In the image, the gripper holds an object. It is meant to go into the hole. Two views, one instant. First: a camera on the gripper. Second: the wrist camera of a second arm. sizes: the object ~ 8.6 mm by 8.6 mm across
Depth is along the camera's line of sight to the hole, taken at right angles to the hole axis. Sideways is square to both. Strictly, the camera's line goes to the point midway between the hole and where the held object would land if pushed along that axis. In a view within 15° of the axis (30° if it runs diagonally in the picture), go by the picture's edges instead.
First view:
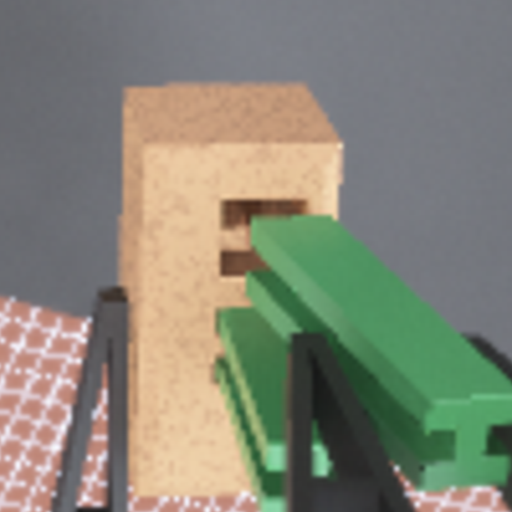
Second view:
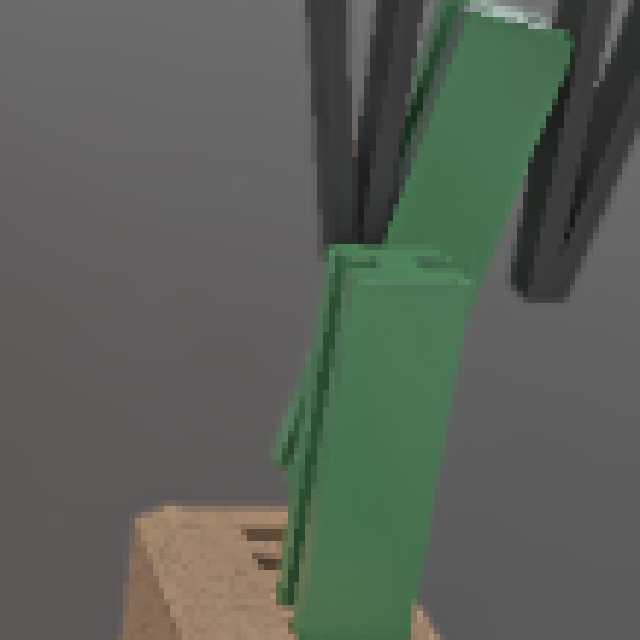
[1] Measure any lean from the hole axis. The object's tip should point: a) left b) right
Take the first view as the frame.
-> b

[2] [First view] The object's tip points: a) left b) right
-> a

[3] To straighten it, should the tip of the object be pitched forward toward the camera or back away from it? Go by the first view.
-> The tip should be pitched back away from the camera.

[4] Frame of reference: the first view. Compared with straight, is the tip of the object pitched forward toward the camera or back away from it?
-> The tip is pitched forward toward the camera.

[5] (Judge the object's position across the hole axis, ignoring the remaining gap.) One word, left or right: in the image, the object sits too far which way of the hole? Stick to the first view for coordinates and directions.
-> right

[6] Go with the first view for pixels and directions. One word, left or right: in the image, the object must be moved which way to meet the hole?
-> left

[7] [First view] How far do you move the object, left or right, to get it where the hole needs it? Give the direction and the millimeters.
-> 2 mm left
